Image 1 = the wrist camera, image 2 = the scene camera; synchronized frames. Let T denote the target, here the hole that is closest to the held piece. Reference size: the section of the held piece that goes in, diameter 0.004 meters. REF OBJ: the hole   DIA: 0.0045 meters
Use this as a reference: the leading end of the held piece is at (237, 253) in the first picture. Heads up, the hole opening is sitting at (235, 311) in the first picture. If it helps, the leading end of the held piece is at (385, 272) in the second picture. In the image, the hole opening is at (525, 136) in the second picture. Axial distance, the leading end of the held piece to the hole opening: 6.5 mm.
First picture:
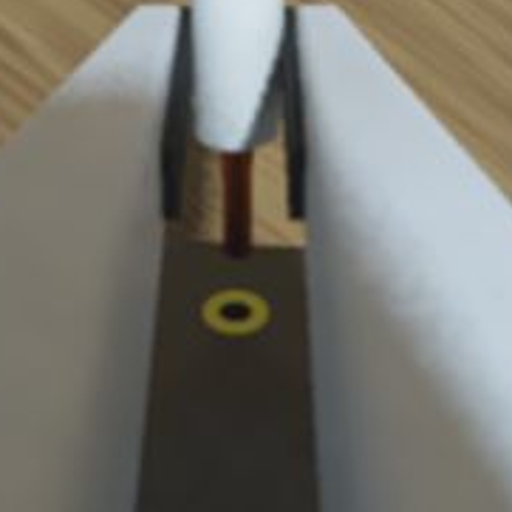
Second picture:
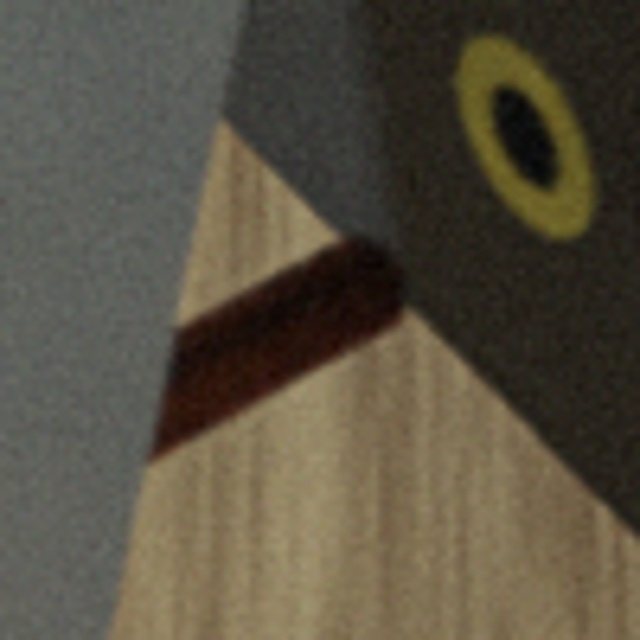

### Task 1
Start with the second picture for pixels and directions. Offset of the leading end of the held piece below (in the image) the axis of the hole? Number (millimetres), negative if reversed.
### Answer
2.1
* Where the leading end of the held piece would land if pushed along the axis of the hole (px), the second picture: (522, 201)
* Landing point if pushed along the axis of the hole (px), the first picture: (237, 295)
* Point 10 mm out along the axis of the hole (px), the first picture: (236, 247)
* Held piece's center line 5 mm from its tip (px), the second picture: (279, 331)
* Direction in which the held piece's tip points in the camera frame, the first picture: [0.00, 0.90, 0.44]

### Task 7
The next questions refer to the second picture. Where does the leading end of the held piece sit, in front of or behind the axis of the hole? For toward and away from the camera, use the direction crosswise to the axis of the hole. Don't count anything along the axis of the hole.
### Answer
Behind
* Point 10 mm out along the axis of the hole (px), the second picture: (312, 246)
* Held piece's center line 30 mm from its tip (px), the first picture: (237, 37)
